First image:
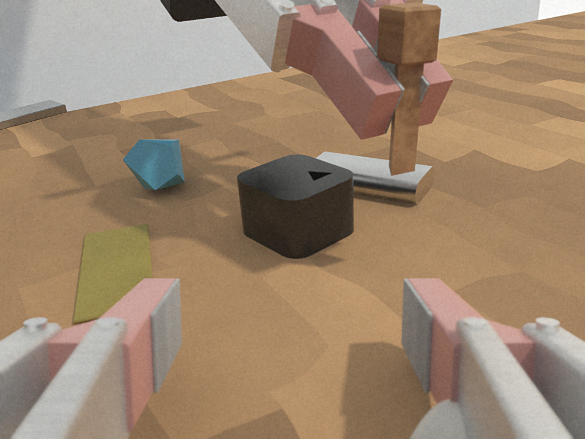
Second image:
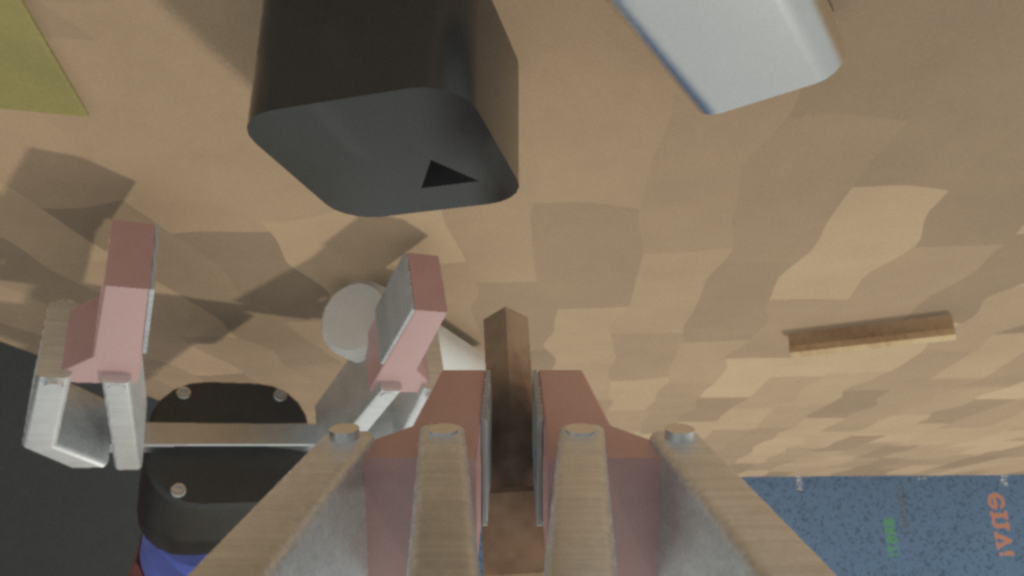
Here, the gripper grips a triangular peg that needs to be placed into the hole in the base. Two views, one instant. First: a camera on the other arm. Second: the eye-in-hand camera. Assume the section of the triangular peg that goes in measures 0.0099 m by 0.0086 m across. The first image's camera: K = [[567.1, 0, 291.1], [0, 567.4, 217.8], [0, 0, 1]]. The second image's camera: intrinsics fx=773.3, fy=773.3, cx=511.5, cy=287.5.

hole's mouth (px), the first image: (318, 174)
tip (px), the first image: (398, 170)
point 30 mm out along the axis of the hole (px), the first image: (314, 102)
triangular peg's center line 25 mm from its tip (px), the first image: (403, 99)
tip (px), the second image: (505, 314)
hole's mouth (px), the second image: (443, 176)
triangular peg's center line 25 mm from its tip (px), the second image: (511, 429)
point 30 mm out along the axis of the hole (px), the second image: (438, 343)
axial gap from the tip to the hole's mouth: 12.8 mm
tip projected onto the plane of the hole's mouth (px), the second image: (505, 259)
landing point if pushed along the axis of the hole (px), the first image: (397, 204)

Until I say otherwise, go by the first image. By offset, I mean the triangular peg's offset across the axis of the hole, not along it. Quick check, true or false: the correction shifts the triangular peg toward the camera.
False

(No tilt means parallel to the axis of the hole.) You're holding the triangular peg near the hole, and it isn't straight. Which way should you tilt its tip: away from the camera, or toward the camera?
away

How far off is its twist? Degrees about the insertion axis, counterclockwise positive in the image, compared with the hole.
-15

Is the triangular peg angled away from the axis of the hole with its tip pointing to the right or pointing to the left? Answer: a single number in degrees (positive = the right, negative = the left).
-3

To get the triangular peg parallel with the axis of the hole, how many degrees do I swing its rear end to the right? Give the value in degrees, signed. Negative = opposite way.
-3
